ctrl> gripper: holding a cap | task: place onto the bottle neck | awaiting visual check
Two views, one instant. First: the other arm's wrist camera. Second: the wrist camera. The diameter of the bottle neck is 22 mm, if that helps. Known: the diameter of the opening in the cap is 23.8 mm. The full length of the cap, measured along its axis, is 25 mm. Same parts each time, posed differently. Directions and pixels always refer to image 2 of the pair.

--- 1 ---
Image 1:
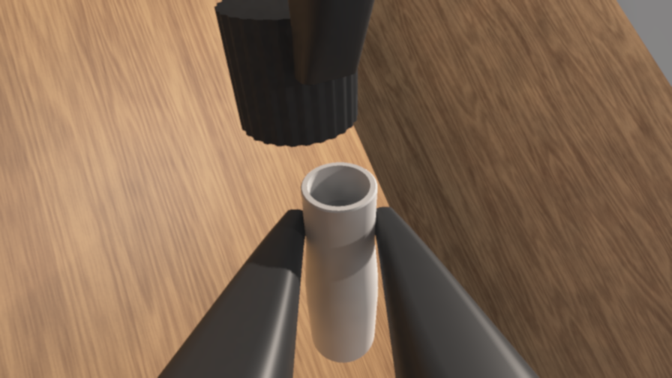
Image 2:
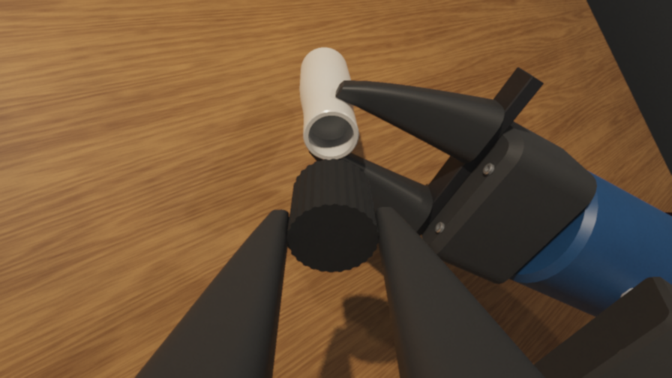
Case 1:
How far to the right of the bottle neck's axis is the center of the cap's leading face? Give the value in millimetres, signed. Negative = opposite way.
-2
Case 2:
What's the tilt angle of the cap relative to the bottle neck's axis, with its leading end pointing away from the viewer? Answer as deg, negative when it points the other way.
0
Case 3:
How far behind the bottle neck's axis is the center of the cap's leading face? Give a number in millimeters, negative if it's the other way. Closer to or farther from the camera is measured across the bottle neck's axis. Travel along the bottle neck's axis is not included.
9

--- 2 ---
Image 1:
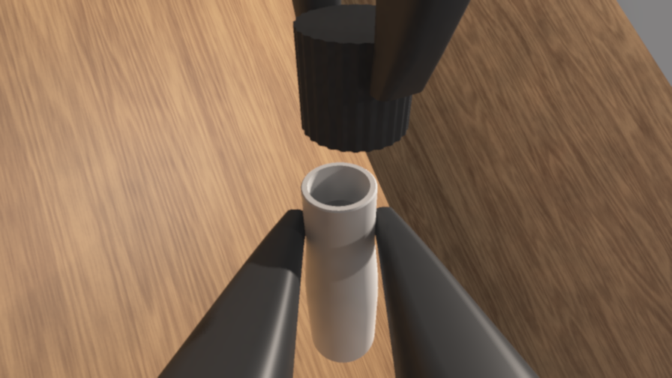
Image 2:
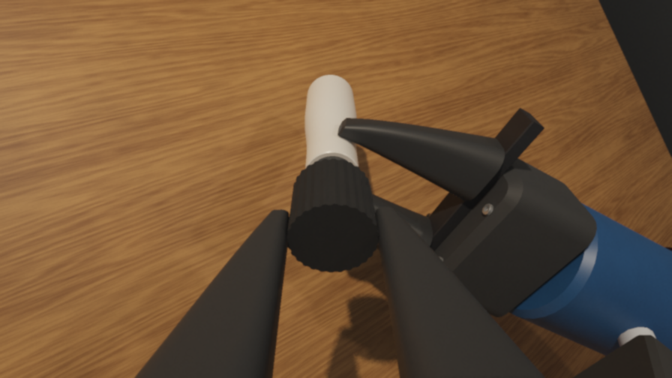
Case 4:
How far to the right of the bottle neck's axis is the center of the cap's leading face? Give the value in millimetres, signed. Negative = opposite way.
0
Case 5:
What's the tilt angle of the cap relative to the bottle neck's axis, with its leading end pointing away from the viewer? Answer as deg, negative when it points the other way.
1
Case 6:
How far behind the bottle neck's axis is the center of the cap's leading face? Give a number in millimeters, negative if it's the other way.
-5

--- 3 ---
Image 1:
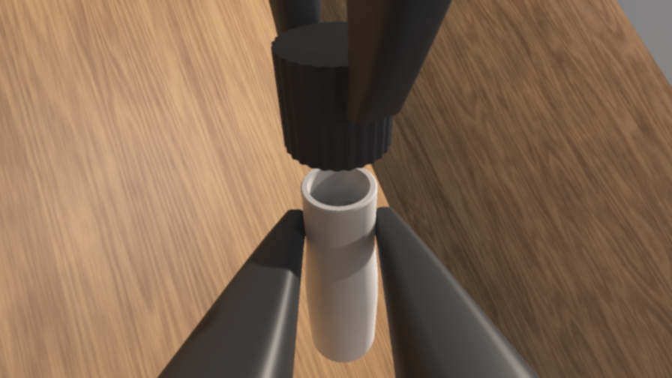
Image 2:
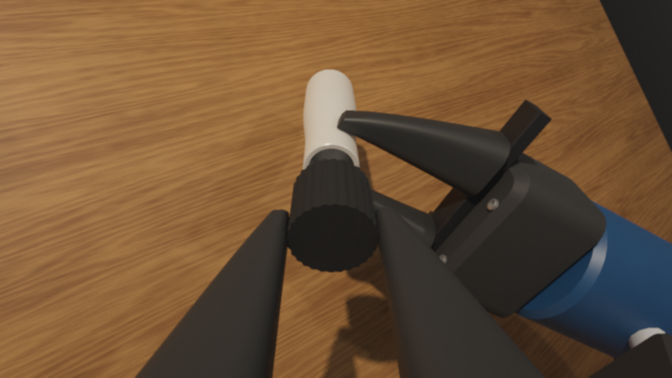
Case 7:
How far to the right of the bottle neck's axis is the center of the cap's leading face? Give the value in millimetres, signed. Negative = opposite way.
0
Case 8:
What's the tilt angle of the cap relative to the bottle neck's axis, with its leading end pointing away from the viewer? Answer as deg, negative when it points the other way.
0
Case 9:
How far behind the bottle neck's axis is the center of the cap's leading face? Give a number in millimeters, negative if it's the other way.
0
